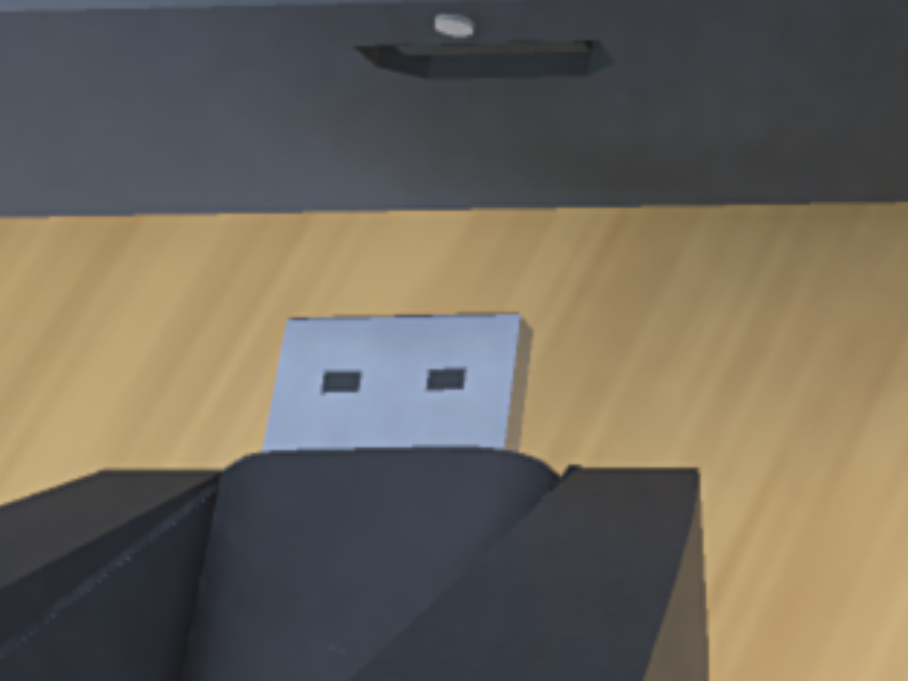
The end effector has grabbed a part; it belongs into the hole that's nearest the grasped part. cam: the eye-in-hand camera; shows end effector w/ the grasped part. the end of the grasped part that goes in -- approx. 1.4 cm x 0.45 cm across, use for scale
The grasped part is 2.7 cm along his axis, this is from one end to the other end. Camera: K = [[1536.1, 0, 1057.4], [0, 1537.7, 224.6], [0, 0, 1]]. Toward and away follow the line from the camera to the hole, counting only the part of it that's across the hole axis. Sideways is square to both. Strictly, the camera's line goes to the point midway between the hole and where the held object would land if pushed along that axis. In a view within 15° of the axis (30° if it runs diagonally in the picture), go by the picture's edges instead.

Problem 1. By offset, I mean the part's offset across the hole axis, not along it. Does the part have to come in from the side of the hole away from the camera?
Yes
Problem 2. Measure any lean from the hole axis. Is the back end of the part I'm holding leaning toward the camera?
Yes.
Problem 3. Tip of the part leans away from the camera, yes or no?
Yes
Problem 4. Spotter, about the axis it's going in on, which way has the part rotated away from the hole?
Clockwise
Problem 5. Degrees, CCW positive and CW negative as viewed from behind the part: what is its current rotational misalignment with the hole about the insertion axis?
-4°
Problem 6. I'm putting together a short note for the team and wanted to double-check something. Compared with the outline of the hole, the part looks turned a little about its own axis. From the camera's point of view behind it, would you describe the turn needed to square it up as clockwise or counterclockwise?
Counterclockwise
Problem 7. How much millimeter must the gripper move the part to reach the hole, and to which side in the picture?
2 mm to the right
